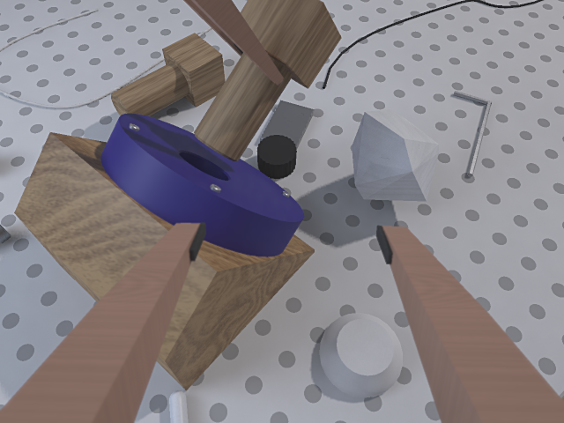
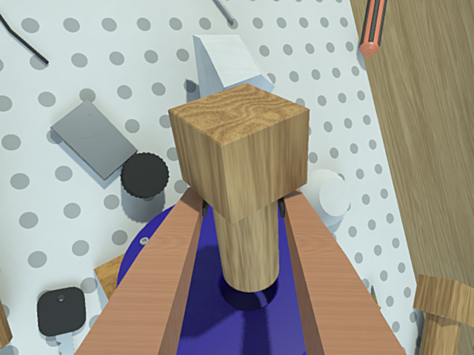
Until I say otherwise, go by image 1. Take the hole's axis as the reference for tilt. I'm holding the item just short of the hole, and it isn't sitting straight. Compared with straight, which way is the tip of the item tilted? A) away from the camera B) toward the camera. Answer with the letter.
B
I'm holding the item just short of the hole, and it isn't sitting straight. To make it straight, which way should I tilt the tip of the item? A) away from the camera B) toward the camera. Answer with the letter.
A
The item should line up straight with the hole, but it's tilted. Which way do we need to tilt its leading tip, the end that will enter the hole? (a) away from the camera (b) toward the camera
a
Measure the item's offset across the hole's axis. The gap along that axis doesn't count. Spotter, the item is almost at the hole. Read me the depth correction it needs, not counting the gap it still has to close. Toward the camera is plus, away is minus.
-1.4 mm
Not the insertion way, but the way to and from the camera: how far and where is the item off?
1.4 mm too close to the camera
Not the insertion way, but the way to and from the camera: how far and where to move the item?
1.4 mm farther from the camera
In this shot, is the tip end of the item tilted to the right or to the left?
It's tilted to the left.
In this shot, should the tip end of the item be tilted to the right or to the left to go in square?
It should be tilted to the right.
